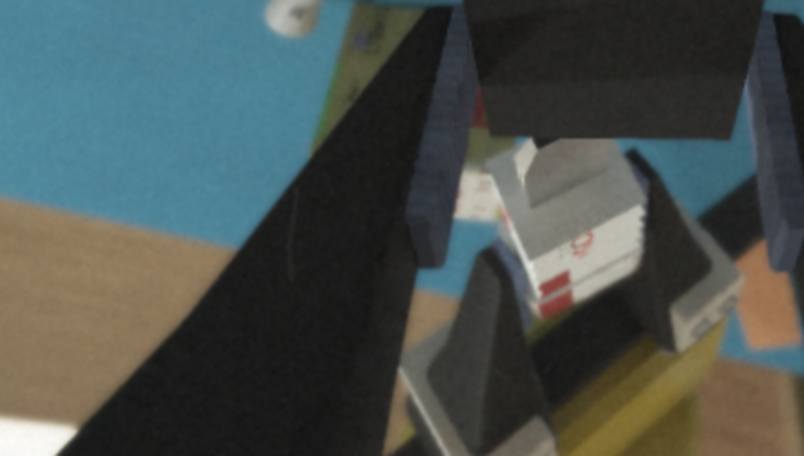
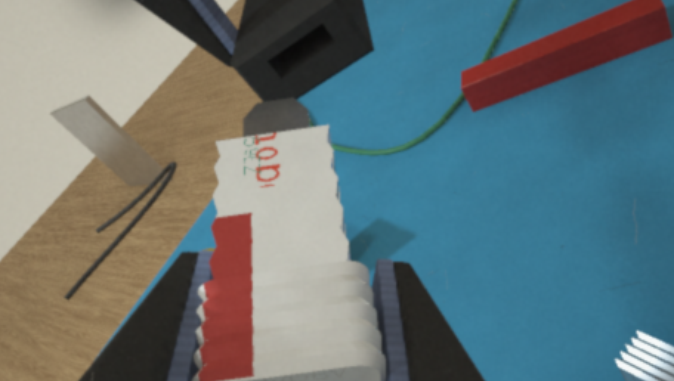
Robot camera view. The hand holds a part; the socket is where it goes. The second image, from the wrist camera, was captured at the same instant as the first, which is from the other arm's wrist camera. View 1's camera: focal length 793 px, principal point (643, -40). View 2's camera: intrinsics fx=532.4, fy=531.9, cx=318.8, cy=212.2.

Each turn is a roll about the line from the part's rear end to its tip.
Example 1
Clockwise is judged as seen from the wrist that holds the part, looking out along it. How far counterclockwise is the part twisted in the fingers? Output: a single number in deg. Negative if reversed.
+9.8
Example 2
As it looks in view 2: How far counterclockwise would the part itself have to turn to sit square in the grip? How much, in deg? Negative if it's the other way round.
-9.8
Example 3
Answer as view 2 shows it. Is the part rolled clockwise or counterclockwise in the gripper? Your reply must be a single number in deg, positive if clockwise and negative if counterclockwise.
-9.8
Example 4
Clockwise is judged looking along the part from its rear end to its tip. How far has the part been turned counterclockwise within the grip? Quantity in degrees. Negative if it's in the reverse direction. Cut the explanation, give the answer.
+9.8
